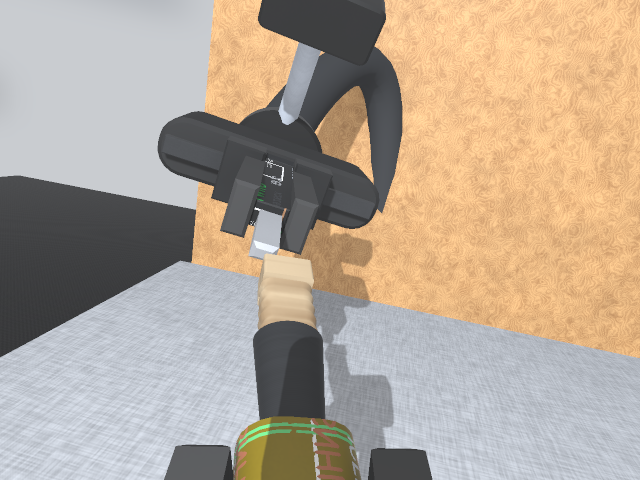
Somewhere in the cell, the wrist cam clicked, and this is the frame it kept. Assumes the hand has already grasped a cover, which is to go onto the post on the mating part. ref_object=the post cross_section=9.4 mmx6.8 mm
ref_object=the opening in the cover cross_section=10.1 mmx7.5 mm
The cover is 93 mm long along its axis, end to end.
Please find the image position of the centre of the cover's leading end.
(284, 272)

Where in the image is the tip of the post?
(263, 254)

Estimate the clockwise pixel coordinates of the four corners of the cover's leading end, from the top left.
(264, 252), (311, 259), (302, 291), (257, 285)

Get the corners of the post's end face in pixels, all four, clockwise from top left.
(256, 247), (272, 252), (270, 260), (253, 255)

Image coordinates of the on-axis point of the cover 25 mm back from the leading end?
(287, 319)

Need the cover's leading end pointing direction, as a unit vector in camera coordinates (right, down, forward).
[-0.10, -0.50, 0.86]

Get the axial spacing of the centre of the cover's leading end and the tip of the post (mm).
3

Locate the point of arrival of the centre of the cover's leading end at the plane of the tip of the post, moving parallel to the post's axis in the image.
(284, 268)

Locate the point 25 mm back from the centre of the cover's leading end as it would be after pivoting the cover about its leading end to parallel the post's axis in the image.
(281, 317)

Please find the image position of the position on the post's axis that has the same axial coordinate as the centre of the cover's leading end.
(262, 258)

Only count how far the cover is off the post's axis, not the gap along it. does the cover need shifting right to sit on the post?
no

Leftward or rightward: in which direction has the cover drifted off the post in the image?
Rightward

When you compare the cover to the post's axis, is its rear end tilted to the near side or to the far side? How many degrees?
1° to the far side

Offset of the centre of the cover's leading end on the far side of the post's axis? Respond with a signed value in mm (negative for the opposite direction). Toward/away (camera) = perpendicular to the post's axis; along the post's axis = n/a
5

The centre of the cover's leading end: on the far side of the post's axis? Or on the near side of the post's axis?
Far side

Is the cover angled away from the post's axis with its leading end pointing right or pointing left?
Left

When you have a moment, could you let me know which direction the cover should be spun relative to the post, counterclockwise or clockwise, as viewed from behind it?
Clockwise

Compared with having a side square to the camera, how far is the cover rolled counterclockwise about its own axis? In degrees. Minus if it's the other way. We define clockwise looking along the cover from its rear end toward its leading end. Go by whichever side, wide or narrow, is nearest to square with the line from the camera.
-14

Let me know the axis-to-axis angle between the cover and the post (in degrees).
4
